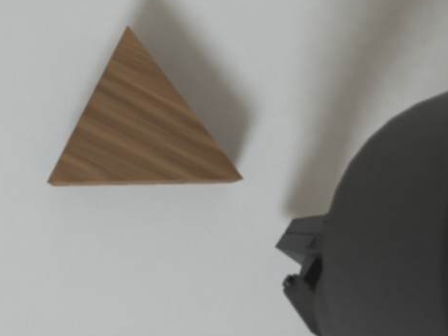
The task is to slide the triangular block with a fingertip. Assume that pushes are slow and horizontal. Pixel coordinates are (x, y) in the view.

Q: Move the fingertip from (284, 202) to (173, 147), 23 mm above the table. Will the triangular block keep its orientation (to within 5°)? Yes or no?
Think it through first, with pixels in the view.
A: In the view, it goes mostly left.
The center of mass is at (137, 132).
The push's line passes through the center of mass.
Pushing left, through the center of mass, slides it with almost no turn.
Answer: Yes
